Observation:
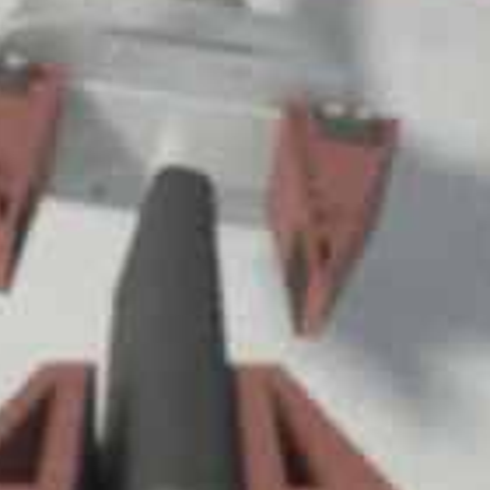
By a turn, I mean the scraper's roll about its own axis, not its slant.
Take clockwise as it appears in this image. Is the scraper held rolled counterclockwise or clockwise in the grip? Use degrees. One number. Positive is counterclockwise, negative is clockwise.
-17

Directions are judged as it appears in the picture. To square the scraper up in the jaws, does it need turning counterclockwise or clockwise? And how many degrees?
counterclockwise, 17°
